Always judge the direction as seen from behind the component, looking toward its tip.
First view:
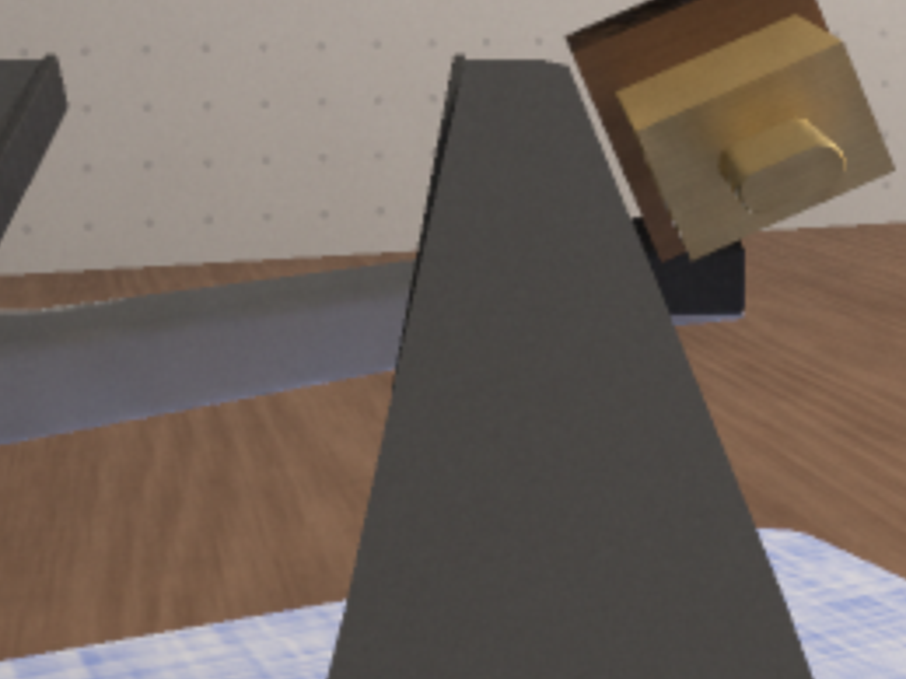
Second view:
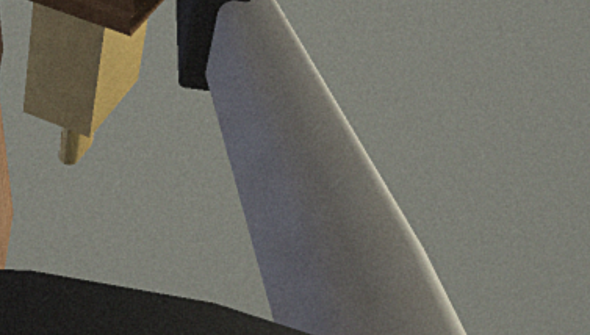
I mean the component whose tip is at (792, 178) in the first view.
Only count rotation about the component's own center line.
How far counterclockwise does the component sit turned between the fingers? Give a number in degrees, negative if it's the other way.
-22
